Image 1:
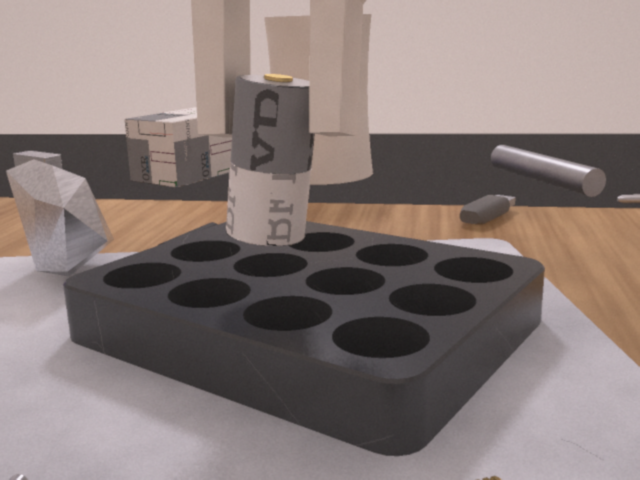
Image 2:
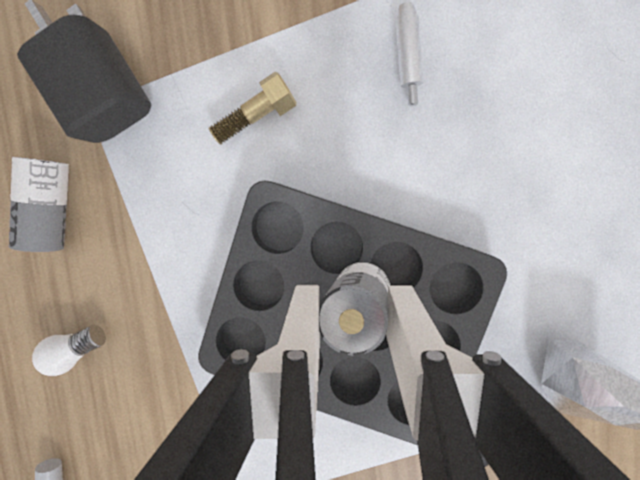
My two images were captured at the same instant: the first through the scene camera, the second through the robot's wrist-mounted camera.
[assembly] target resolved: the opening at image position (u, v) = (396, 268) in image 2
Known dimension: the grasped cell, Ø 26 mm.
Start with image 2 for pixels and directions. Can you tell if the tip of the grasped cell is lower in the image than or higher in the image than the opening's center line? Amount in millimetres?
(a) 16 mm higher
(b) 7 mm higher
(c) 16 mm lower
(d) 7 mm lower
d

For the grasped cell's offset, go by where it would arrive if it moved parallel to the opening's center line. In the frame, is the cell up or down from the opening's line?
It's down from the line in the frame.

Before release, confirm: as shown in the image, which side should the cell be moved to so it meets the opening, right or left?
Right

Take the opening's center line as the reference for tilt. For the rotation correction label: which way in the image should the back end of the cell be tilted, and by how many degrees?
Right, 8°

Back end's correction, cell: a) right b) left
a
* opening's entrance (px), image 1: (209, 292)
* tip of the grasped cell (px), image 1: (265, 233)
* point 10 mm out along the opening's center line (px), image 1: (207, 264)
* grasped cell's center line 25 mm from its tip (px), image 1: (271, 159)
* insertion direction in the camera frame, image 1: [0.03, 0.96, 0.29]
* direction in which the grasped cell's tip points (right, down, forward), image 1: [-0.10, 0.94, 0.32]
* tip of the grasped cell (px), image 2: (362, 289)
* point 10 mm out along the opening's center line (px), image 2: (399, 271)
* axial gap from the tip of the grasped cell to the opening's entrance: 20 mm
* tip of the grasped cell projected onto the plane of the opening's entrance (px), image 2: (361, 280)
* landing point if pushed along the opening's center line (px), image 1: (268, 289)
